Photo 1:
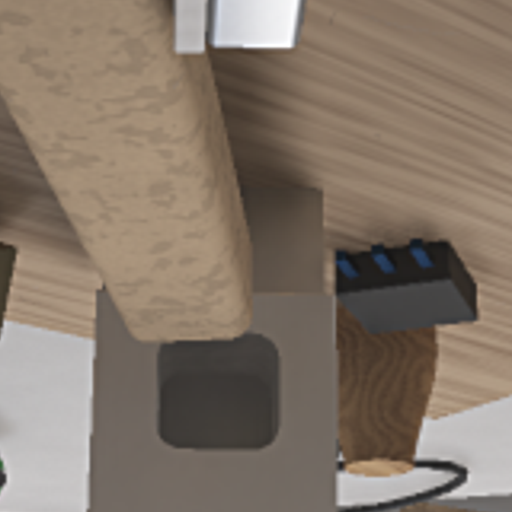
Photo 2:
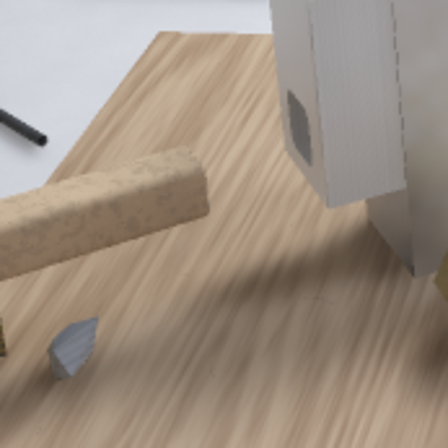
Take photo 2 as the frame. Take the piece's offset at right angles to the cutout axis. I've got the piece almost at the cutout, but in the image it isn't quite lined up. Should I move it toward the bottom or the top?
top
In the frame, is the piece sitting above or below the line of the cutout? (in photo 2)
Below
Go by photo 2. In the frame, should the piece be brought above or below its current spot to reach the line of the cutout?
Above
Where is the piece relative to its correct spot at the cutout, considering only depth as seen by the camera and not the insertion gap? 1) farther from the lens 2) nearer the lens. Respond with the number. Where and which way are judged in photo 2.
2
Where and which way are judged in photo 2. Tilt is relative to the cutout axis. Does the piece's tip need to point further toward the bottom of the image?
Yes
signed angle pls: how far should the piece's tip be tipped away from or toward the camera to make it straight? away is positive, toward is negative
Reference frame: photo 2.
-7°
